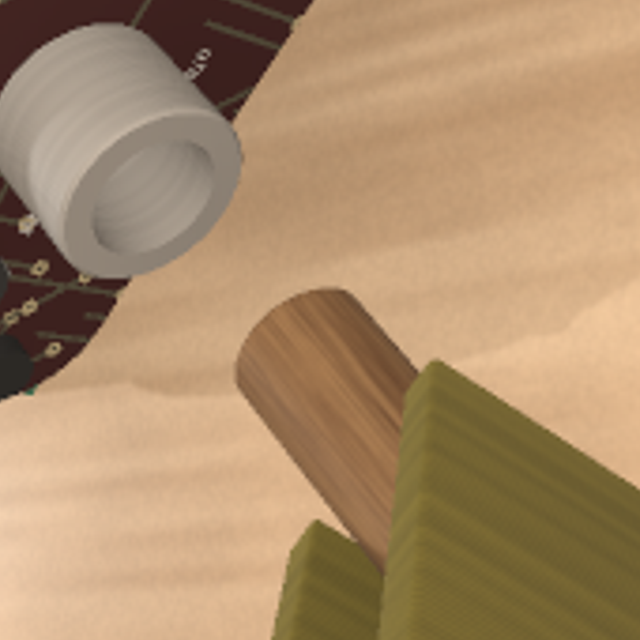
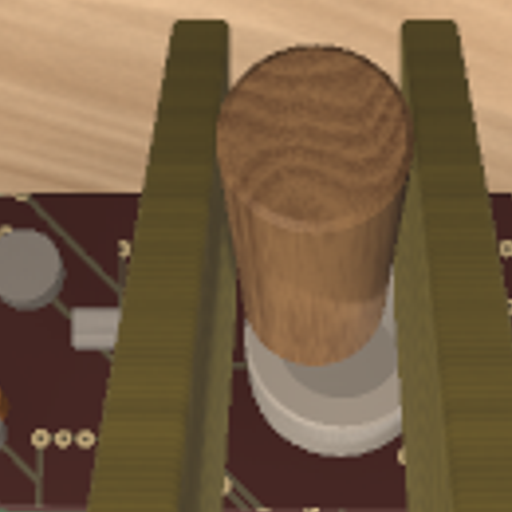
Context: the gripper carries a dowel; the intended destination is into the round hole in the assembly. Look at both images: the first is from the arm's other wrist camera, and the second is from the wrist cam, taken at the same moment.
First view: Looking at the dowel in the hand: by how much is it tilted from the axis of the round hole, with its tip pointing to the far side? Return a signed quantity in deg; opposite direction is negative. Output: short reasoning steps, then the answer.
Tip at (295, 342)
10 mm back along its center line: (367, 429)
If it were straight, that would be at (370, 430)
The difference has a component of 2.3 px to the near side
At about 6.96 px/mm, that's 2.3 / 6.96 = 0.3 mm
Its back end leans asin(0.3 / 10) = 2° that way, so its tip points to the far side
Answer: 2
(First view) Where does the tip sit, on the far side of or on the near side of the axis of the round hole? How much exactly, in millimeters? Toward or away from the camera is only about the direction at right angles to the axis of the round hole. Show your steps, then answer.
The first view: tip at (295, 342), round hole at (154, 198)
The second view: tip at (314, 297), round hole at (341, 334)
Let g be the gap along the axis, d the offset away from the first view's camera, and s the offset to the right in the first view
s ≈ 1.2 mm
In the first view it looks 15.1 mm out along the axis: 0.76 g + 0.65 d = 15.1
In the second view it looks 2.8 mm out along the axis: 0.23 g + 0.9 d + 0.37 s = 2.8
Solving: g = 22.6 mm, d = -3.1 mm
Answer: near side, 3.1 mm
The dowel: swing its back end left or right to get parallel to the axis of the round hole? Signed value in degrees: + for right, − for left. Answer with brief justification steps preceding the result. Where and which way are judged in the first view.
Tip at (295, 342)
10 mm back along its center line: (367, 429)
If it were straight, that would be at (370, 430)
The difference has a component of 2.4 px left
At about 13.93 px/mm, that's 2.4 / 13.93 = 0.2 mm
Its back end leans asin(0.2 / 10) = 1° that way, so its tip points right
Answer: 1
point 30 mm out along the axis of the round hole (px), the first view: (352, 433)
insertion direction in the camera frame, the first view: [-0.59, -0.70, 0.41]
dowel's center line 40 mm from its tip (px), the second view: (315, 145)
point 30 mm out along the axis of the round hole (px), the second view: (347, 242)
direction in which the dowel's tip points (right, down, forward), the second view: [0.00, 0.27, 0.96]
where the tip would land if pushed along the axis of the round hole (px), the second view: (314, 360)
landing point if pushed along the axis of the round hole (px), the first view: (148, 169)
